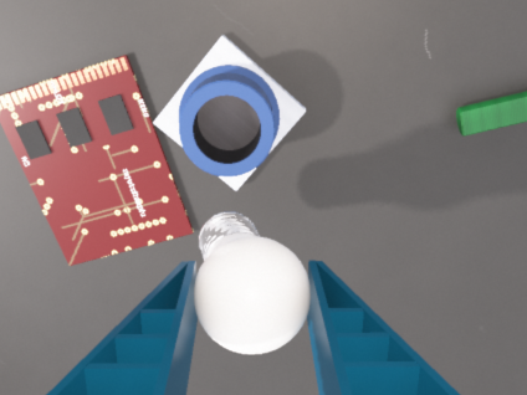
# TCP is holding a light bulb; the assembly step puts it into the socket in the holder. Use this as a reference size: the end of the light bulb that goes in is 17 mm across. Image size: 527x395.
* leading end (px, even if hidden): (227, 238)
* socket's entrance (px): (227, 130)
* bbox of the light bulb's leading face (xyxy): [200, 212, 254, 262]
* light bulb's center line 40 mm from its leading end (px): (256, 305)
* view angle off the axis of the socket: 11°
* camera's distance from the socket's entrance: 17.6 cm
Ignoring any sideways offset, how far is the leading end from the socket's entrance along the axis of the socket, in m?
Unclear from nearly end-on: about 0.0000 to 0.0120 m. A side view would settle it.
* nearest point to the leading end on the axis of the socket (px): (226, 133)
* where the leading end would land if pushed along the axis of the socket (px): (228, 232)
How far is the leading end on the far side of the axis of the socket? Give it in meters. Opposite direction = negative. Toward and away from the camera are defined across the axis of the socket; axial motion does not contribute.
+0.0293
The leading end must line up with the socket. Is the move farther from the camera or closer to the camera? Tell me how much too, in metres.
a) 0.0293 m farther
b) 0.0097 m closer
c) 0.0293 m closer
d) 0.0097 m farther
c
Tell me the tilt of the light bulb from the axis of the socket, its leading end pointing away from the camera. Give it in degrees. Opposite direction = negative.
-1
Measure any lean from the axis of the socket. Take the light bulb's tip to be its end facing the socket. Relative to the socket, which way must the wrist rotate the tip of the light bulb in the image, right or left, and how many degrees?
Right, 12 degrees
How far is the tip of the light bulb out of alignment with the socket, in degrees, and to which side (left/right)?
12 degrees, left
